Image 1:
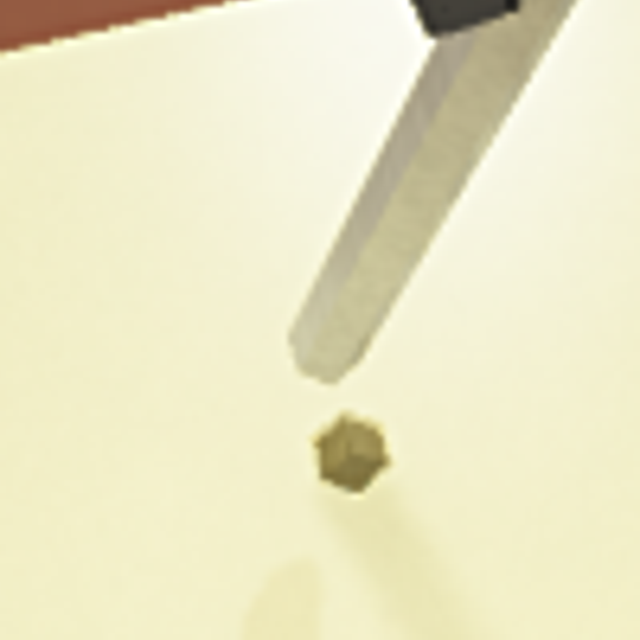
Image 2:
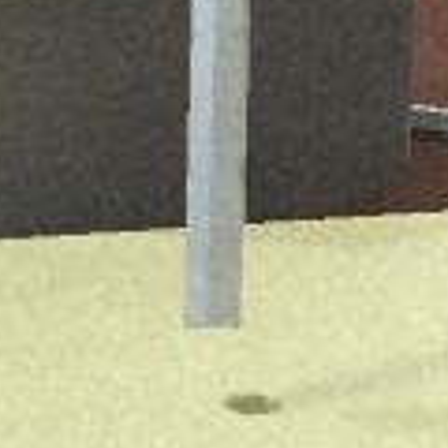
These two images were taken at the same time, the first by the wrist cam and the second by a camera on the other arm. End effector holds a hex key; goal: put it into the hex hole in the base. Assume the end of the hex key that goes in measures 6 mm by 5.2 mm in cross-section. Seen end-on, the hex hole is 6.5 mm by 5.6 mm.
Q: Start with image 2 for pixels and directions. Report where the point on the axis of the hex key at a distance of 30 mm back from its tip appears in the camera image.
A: (220, 28)
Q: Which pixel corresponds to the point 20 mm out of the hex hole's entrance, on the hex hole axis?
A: (254, 215)
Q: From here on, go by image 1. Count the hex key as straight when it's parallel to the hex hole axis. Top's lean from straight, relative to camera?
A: 8° toward the camera.
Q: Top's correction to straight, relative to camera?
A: 8° away from the camera.
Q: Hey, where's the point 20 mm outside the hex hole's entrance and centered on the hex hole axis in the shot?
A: (319, 332)
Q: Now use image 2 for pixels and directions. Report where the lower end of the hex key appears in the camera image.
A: (212, 328)
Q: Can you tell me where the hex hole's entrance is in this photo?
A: (254, 402)
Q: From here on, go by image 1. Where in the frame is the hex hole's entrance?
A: (350, 452)
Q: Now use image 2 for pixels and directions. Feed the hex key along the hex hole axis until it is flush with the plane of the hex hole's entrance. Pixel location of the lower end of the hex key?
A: (212, 407)
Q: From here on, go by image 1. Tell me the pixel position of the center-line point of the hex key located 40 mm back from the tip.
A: (477, 69)
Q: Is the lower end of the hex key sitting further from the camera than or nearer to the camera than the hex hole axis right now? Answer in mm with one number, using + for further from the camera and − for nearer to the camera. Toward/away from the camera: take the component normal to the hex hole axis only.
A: 4.5
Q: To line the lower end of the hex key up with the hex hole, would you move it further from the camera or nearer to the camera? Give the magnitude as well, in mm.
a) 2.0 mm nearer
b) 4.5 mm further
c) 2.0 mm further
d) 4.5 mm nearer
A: d
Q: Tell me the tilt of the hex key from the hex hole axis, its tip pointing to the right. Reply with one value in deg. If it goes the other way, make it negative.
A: -19
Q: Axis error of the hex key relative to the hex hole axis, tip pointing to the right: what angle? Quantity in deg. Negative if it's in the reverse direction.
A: -19
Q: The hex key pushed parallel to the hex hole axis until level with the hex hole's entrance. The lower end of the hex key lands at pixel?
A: (335, 400)
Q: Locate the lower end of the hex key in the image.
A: (322, 350)
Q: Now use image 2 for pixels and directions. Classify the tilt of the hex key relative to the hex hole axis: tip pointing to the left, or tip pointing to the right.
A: left
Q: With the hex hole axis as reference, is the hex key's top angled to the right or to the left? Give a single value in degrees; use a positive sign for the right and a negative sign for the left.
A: 2
